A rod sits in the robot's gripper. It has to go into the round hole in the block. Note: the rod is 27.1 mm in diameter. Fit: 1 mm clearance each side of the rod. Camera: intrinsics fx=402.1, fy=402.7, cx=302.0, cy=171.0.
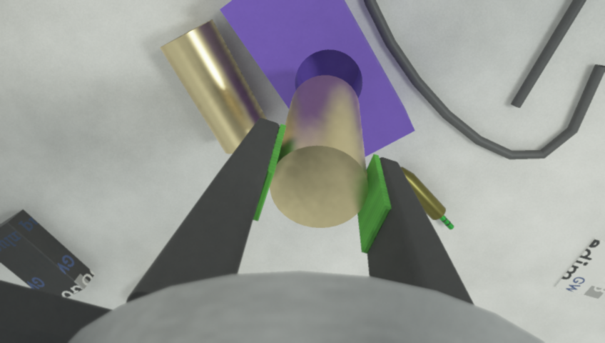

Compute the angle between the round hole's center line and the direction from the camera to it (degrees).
17 degrees

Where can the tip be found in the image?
(324, 108)

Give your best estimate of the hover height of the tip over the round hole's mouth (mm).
18.9 mm

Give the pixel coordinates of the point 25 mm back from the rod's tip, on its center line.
(322, 136)

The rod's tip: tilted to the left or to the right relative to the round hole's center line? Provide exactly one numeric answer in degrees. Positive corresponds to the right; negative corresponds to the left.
1

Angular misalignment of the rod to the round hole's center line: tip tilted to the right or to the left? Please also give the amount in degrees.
Right, 1 degree

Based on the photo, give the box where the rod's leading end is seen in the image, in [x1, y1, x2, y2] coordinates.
[290, 75, 359, 139]

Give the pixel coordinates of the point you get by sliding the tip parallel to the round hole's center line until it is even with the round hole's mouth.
(325, 93)

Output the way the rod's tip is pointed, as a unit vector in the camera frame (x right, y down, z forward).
[0.08, -0.52, 0.85]

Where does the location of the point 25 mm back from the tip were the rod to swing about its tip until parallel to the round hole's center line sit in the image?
(323, 134)

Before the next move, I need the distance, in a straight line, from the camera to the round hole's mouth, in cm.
17.8 cm

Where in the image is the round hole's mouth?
(328, 83)

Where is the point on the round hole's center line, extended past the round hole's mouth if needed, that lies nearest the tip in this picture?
(328, 98)

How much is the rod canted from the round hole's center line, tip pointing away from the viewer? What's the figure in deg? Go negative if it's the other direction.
-2

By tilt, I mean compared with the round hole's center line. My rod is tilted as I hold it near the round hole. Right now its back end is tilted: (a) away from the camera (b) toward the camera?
a

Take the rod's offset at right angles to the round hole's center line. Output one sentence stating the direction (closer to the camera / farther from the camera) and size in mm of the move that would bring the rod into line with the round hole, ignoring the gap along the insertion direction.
Move it 4.3 mm closer to the camera.

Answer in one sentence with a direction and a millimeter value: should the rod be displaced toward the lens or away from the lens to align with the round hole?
It should be displaced 4.3 mm toward the lens.
